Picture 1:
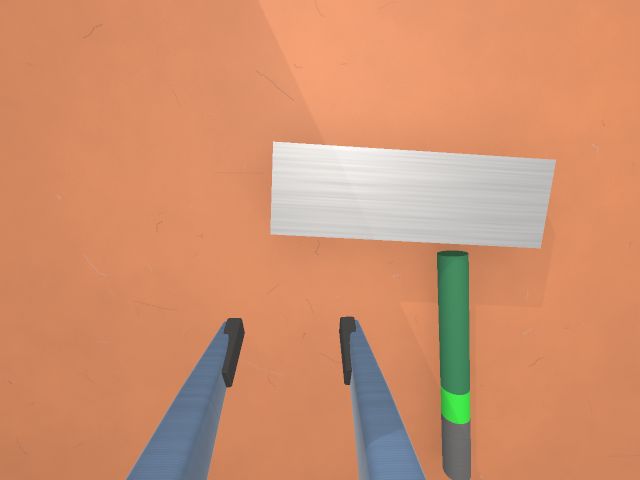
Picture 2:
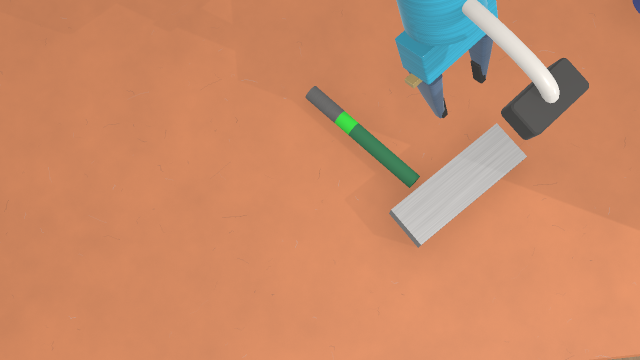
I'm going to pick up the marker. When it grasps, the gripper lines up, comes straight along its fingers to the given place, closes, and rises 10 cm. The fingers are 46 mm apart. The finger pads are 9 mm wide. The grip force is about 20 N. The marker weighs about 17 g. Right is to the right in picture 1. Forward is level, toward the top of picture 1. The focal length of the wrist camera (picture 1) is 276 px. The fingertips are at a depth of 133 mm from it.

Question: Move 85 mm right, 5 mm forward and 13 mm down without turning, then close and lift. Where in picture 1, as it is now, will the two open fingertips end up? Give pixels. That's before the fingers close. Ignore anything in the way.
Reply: (409, 303) and (494, 303)

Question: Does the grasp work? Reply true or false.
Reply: false
